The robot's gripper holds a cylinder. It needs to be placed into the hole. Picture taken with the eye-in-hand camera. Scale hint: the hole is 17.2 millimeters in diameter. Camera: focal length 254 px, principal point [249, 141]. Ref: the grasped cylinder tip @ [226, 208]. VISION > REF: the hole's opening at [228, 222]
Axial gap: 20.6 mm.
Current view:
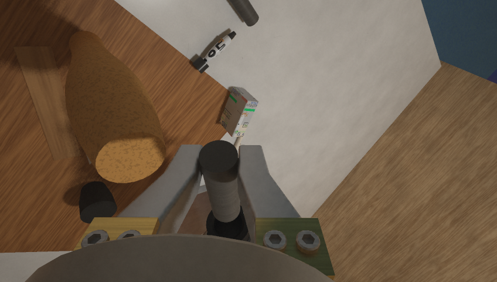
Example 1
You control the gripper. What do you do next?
It's lined up and straight, so slide it straight in.

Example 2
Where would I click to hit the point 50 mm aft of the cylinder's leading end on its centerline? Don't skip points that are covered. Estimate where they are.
[218, 156]

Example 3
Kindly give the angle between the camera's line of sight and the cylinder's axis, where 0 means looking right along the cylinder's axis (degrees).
23 degrees

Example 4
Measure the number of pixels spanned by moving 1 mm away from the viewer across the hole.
1.6

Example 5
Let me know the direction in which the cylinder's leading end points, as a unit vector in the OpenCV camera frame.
[-0.01, 0.61, 0.79]

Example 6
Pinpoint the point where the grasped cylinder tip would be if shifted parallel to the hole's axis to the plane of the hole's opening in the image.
[228, 222]

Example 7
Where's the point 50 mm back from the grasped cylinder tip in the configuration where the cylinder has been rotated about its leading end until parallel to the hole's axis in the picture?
[218, 156]
